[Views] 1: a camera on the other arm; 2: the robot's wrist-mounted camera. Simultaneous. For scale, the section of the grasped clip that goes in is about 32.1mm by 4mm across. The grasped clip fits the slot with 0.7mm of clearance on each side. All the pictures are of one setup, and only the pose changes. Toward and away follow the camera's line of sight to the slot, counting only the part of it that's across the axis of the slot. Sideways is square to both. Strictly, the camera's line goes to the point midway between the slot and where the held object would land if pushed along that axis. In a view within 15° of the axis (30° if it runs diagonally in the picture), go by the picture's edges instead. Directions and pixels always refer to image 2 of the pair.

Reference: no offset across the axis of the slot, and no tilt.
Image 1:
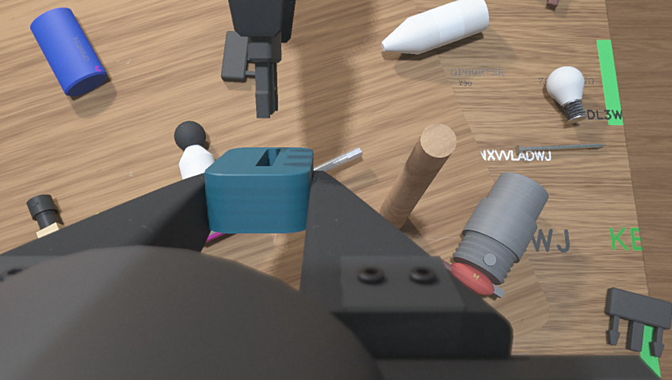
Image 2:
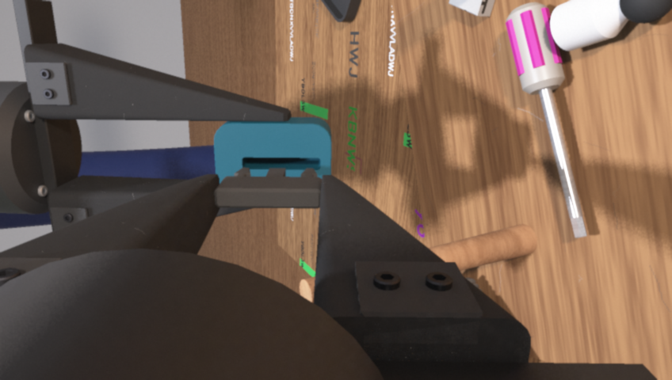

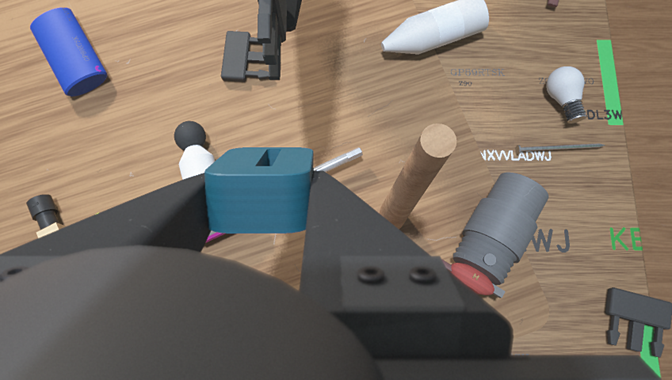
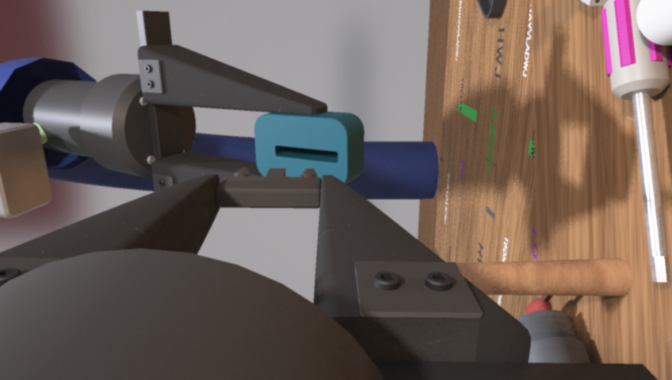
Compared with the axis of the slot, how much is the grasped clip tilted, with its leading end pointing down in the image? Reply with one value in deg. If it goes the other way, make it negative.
-11.6
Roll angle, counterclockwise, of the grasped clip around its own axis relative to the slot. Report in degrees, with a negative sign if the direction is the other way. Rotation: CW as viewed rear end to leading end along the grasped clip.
-1.4
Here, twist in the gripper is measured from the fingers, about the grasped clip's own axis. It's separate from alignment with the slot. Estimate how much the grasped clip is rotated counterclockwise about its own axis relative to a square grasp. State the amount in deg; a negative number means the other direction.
0.0
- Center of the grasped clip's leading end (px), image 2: (277, 172)

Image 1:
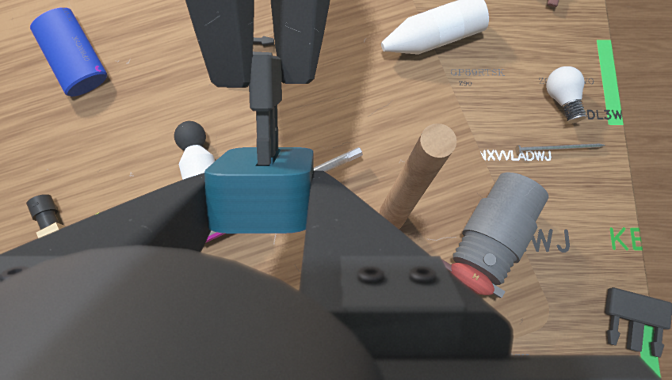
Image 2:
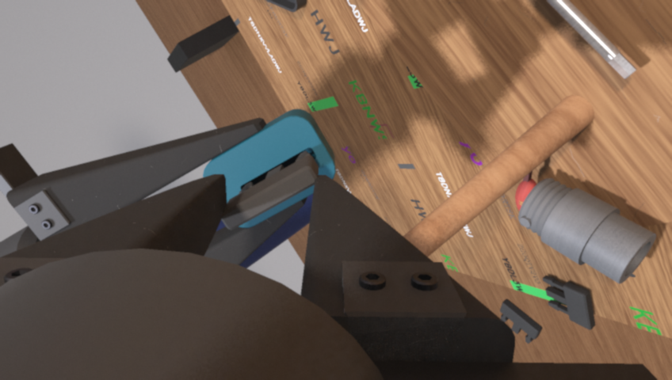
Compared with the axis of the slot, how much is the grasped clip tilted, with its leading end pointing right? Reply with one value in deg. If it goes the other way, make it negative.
+0.1
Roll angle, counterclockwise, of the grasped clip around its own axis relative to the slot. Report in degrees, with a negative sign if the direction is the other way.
0.0
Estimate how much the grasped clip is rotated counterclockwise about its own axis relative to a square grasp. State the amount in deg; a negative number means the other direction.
+30.4
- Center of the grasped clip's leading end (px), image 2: (277, 172)

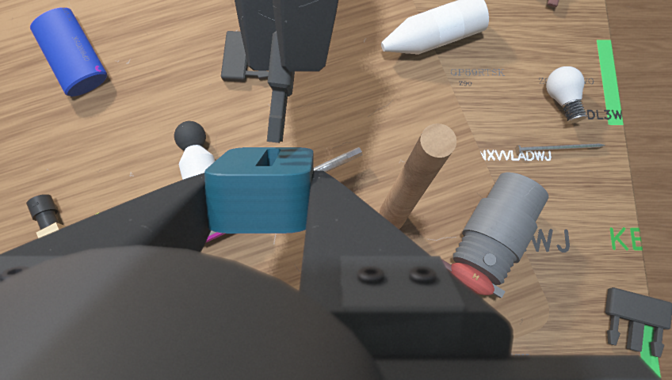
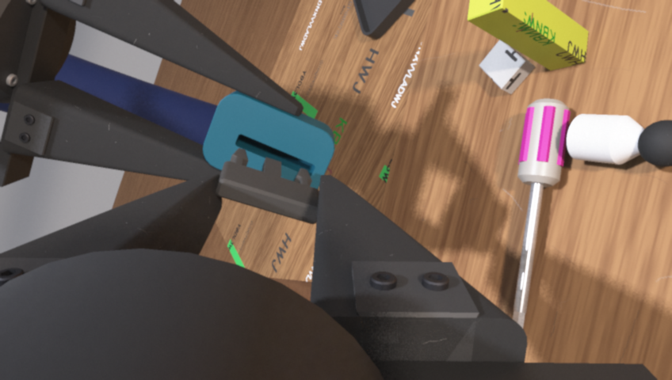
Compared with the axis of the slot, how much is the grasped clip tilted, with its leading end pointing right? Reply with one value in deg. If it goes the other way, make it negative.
-8.1
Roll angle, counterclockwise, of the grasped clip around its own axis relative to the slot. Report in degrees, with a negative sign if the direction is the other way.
+2.4
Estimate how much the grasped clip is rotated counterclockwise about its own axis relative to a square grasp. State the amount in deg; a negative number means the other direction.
-21.1
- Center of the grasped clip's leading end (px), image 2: (272, 163)

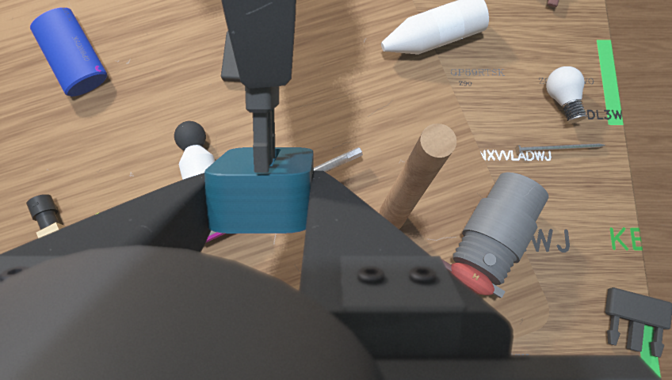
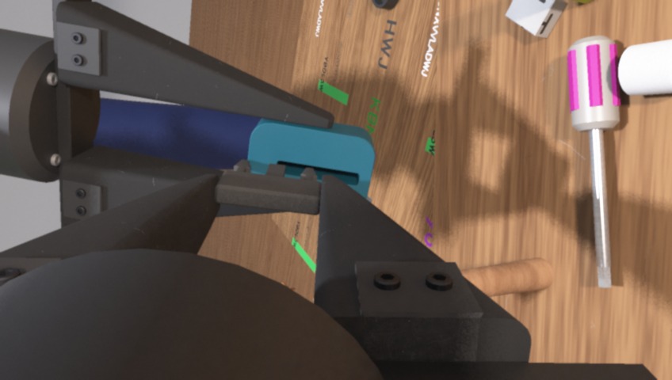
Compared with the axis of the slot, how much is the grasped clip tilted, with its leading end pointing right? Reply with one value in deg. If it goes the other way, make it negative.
-1.8
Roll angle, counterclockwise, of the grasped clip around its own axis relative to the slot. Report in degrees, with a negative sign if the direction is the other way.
+1.5
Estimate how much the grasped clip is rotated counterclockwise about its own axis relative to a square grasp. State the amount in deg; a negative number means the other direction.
-7.3
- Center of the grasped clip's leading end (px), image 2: (277, 168)

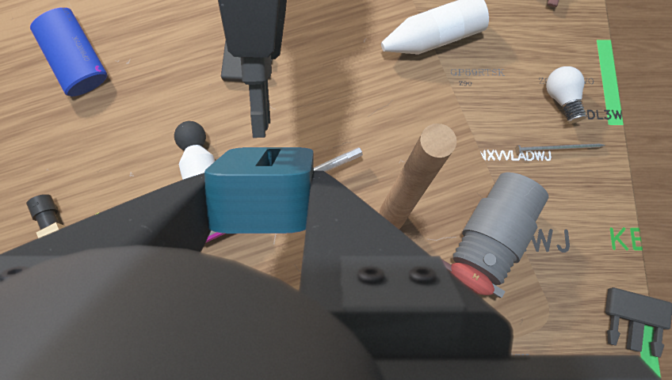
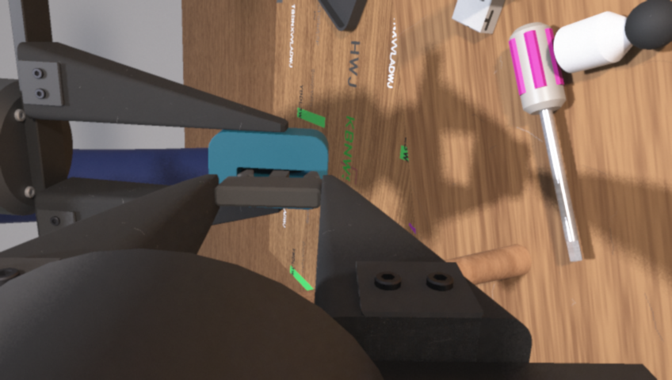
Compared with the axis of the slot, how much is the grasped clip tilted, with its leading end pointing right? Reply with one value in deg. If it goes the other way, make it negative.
+3.6
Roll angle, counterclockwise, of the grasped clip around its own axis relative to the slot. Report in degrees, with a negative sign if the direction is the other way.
+2.5
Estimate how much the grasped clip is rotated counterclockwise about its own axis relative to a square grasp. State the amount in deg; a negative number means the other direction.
-0.1
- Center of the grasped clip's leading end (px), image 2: (281, 175)
